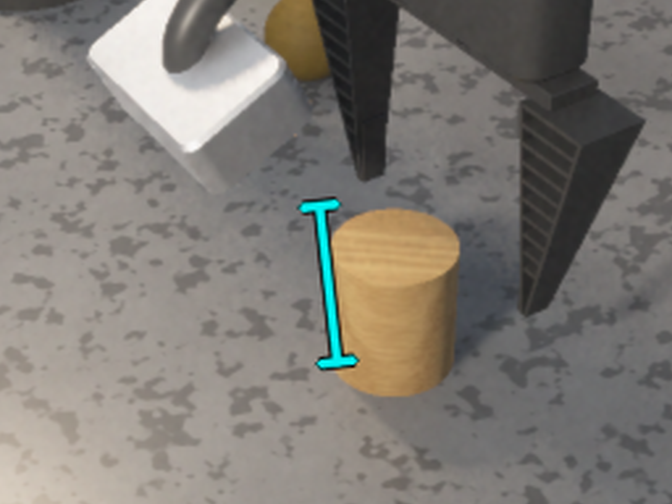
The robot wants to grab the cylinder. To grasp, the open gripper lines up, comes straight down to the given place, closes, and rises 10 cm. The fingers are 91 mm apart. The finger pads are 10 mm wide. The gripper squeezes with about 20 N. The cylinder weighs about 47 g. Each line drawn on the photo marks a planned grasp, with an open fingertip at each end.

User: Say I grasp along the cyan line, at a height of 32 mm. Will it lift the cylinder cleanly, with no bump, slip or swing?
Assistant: No
